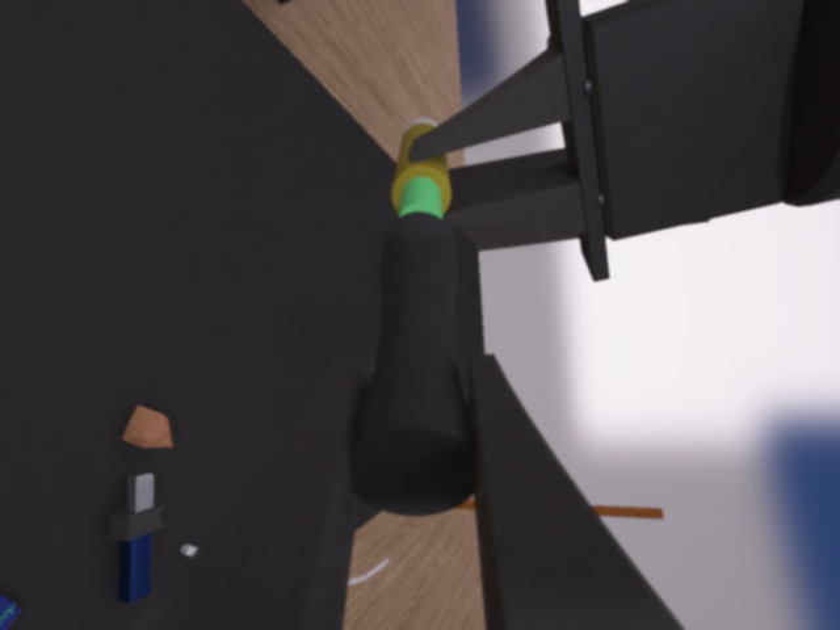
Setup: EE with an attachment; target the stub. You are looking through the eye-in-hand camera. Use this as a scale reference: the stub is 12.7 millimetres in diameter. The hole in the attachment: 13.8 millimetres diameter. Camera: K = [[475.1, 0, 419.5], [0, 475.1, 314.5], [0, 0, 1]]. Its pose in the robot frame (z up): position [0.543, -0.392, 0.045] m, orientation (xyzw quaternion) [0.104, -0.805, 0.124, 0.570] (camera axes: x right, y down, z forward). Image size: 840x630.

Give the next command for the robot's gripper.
It's lined up and straight, so guide it straight on.

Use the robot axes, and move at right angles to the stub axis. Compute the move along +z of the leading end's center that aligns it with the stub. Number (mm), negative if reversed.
0.1

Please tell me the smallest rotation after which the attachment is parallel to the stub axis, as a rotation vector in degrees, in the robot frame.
[0, 0, -1]

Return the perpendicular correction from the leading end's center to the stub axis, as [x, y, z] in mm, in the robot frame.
[0.1, -0.1, 0.1]
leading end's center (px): [419, 243]
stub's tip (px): [420, 224]
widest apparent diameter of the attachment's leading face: 69 px
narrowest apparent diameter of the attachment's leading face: 63 px
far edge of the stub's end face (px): [419, 245]
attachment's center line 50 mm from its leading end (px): [416, 369]
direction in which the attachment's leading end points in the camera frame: [0.01, -0.56, 0.83]

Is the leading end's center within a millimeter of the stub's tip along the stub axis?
no
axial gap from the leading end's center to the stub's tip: 12.2 mm
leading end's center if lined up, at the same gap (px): [419, 243]
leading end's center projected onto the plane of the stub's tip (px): [419, 225]
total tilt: 1 degree
